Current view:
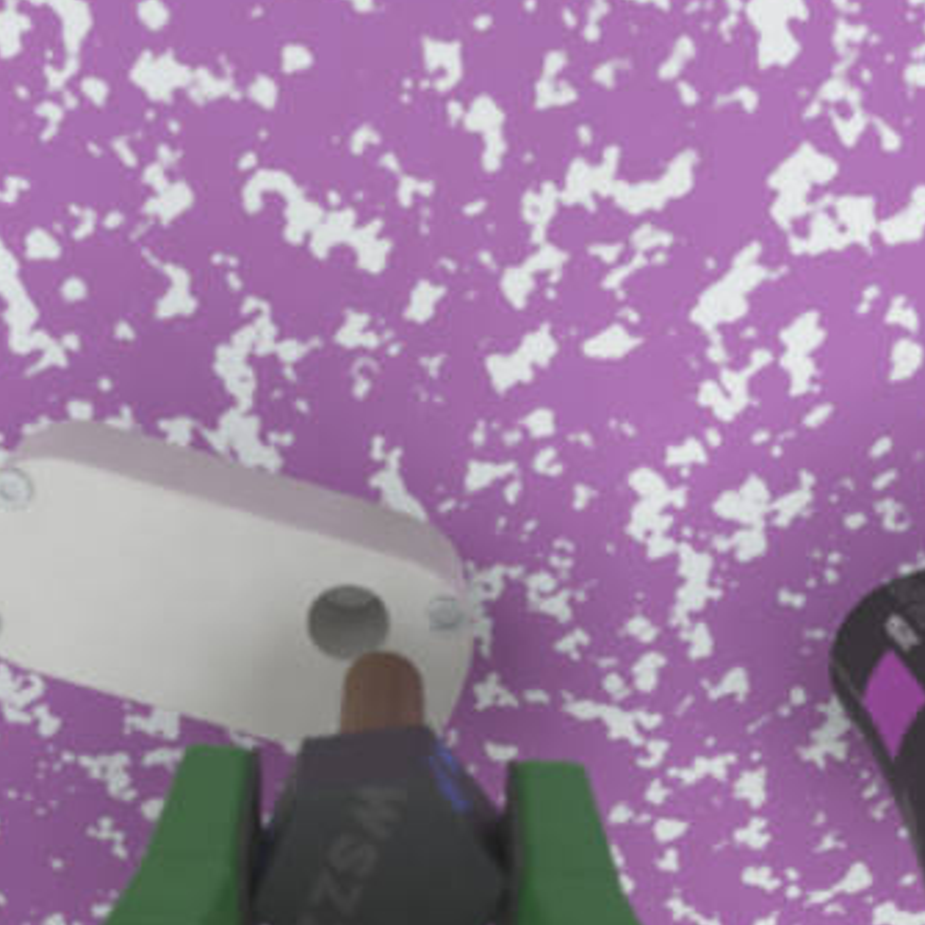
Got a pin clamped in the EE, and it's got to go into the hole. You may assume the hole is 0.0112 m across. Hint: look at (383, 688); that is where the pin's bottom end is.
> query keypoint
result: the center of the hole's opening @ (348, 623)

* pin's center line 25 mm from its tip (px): (381, 772)
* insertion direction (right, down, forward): [0.06, -0.36, 0.93]
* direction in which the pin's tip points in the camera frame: [0.07, -0.30, 0.95]
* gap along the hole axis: 9.9 mm
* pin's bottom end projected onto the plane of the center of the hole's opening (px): (383, 656)
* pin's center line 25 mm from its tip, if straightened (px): (382, 785)

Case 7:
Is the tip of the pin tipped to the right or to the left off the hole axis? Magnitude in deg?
0.4 deg right

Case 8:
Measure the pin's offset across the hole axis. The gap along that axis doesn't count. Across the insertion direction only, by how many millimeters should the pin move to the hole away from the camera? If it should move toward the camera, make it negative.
-4.7 mm

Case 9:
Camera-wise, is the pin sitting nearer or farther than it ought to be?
farther

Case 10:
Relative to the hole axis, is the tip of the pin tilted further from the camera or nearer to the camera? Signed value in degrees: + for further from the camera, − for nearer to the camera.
3.9

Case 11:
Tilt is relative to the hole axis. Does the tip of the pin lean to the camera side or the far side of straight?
It leans to the far side, by 3.9°.
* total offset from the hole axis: 6.8 mm
